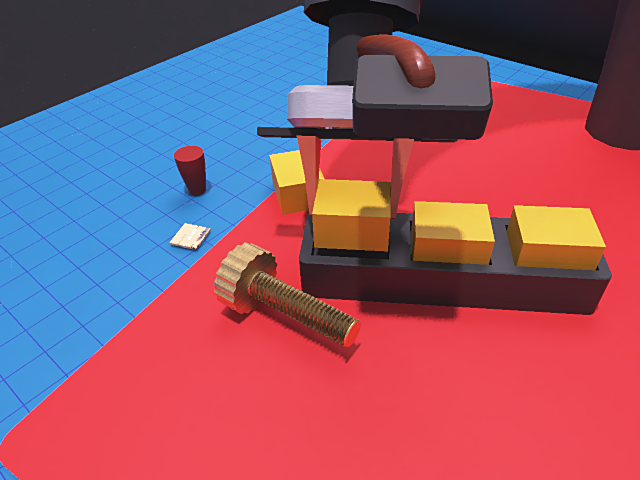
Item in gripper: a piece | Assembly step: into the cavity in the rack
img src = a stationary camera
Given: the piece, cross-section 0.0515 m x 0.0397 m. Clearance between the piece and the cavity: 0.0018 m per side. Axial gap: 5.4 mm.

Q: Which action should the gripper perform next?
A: It's lined up and straight, so slide it straight in.
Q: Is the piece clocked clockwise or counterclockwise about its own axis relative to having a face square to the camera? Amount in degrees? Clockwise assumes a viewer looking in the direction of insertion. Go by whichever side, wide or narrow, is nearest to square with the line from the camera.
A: Clockwise, 3°
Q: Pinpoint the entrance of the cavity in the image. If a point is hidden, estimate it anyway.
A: (351, 236)
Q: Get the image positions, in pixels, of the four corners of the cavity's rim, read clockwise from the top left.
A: (317, 216), (389, 219), (389, 259), (310, 255)
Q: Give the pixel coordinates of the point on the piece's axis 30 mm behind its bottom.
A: (352, 198)
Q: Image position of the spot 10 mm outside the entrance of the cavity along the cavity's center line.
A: (351, 226)
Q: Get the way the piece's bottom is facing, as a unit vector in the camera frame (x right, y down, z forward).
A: [0.03, 0.74, 0.67]
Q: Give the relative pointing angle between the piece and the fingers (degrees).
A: 35°
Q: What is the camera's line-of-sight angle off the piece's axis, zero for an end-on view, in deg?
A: 49°
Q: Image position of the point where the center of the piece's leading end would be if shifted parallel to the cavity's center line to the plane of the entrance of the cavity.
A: (352, 236)
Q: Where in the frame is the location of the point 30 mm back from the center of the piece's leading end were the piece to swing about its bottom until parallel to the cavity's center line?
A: (352, 198)
